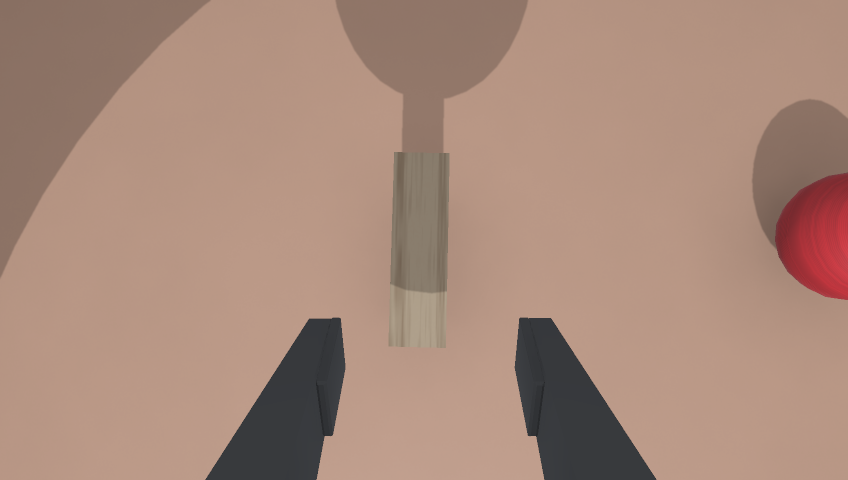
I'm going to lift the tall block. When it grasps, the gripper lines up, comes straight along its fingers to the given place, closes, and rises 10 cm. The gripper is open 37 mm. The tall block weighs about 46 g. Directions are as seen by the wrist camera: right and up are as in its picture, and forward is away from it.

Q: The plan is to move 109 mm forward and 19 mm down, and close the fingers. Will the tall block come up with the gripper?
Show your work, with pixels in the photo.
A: Open fingertips: [380, 339] and [471, 339]
Their height above the table: 12 mm
Way in: clear.
The fingers overlap it by 4 mm from their tips.
Width at the pads: 15 mm
Once gripped, the pads press on it head-on.
Weight: about 46 g
Center of mass: [421, 257]
The pads can hold that.
Answer: Yes

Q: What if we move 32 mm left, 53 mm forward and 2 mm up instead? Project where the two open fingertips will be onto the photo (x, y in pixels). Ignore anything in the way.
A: [263, 303] and [383, 303]

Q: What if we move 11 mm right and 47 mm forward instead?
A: [401, 313] and [526, 313]
